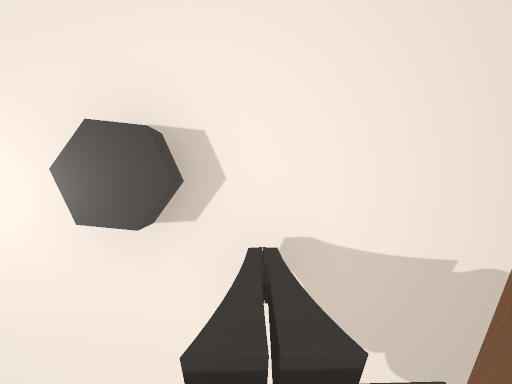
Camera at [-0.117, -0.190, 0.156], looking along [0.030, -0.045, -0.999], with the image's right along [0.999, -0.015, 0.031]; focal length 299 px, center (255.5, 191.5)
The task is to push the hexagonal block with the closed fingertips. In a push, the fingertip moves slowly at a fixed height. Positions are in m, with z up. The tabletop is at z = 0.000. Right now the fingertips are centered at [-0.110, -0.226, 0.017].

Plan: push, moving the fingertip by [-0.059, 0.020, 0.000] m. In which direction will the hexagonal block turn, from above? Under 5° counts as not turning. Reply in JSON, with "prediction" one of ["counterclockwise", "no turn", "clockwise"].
{"prediction": "clockwise"}

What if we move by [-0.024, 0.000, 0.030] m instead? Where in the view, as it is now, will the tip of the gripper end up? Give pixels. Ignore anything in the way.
[201, 278]

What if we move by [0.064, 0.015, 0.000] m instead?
[395, 220]

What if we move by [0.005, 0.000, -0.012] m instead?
[271, 249]
